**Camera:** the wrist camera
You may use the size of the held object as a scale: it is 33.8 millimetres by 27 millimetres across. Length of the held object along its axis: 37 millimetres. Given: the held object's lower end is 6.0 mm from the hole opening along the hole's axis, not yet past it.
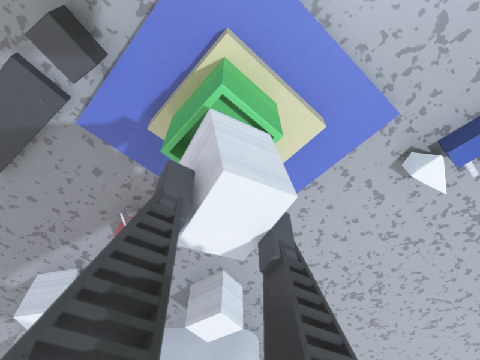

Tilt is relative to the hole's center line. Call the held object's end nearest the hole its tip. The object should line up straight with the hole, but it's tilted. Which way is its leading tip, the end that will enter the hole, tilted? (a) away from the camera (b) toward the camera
b
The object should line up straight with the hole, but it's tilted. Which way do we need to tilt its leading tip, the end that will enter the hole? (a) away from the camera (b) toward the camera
a
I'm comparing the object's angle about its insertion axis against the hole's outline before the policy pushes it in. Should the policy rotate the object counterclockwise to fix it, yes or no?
No.
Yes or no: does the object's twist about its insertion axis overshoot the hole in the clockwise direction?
No
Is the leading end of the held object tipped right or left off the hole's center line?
left
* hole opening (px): [221, 144]
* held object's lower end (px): [220, 155]
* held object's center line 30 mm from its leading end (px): [231, 206]
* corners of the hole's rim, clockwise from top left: [222, 93], [274, 137], [219, 186], [169, 152]
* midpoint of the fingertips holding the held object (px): [227, 196]
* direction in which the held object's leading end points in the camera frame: [-0.17, -0.63, 0.75]
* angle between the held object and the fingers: 10 degrees
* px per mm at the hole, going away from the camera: 2.1
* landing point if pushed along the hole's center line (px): [220, 147]
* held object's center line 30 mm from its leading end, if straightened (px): [216, 203]
